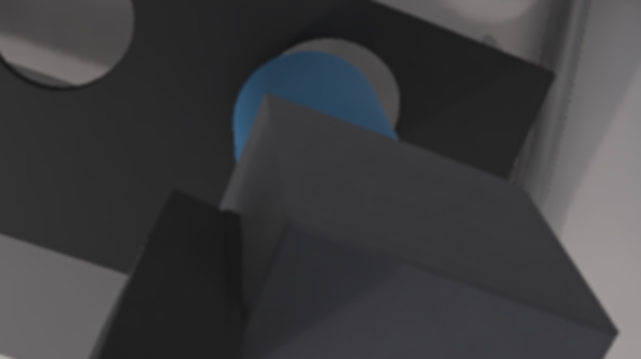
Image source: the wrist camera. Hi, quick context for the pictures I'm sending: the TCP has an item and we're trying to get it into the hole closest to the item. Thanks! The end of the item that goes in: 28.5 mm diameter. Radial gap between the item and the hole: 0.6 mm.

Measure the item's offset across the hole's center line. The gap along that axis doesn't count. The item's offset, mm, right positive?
-4.2 mm
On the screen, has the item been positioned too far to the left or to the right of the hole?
It has been positioned too far to the left.
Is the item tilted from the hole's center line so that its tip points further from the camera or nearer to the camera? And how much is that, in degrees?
0°
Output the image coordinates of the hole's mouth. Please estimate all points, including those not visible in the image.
(327, 110)
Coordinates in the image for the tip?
(306, 118)
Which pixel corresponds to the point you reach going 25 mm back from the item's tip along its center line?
(318, 164)
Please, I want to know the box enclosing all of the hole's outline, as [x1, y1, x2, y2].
[252, 39, 401, 179]
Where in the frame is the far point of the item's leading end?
(317, 175)
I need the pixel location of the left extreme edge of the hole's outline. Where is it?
(254, 124)
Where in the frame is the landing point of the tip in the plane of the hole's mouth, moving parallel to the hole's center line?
(305, 110)
